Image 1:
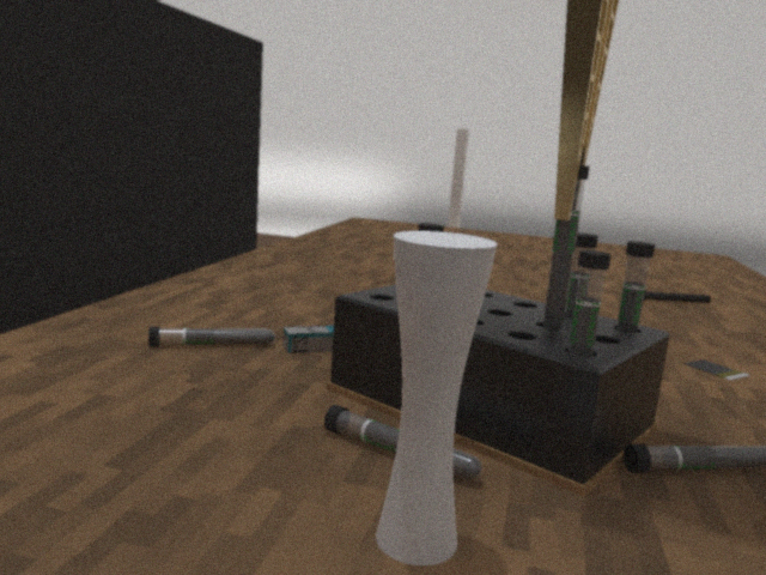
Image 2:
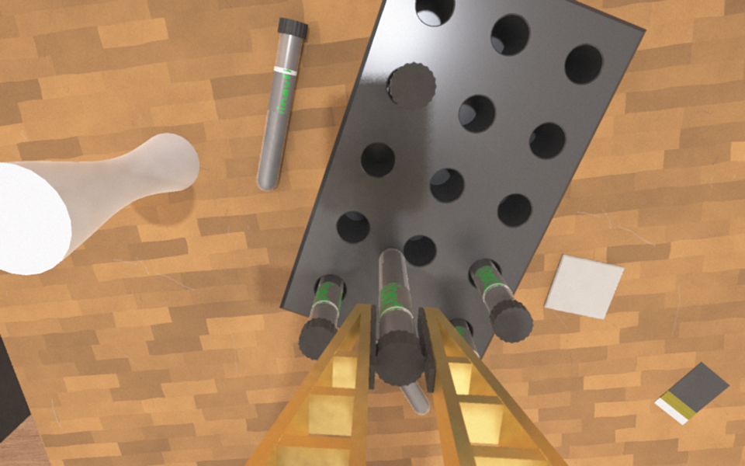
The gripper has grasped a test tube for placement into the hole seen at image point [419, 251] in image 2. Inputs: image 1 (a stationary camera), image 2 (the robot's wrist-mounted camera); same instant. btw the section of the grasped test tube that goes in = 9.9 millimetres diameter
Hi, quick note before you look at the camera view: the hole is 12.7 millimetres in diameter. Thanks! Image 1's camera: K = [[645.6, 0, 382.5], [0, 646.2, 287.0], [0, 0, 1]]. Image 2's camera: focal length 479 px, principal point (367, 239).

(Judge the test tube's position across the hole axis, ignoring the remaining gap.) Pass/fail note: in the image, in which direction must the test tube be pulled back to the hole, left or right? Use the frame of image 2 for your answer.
Right

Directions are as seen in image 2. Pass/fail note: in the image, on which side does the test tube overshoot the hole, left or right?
Left

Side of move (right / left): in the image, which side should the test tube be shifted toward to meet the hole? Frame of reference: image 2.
Right
